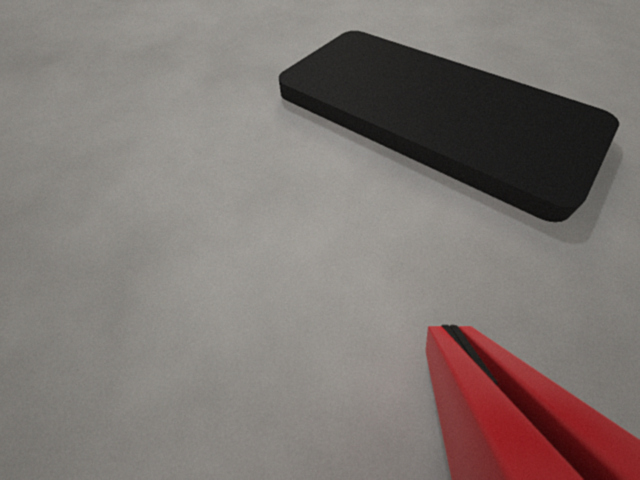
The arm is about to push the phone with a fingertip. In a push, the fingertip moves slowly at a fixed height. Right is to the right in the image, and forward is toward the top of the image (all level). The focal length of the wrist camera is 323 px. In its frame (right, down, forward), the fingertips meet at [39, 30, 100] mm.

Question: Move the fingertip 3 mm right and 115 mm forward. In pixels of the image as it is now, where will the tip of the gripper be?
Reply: [402, 113]

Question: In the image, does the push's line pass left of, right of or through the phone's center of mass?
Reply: Left of it

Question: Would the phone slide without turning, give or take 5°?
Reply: No.

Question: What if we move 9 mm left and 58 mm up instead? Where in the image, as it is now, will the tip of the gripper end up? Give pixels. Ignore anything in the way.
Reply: [500, 224]

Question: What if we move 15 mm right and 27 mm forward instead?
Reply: [472, 262]

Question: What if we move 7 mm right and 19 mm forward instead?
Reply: [455, 283]

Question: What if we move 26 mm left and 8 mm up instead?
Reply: [366, 329]

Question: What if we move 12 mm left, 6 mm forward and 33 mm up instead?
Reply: [434, 270]
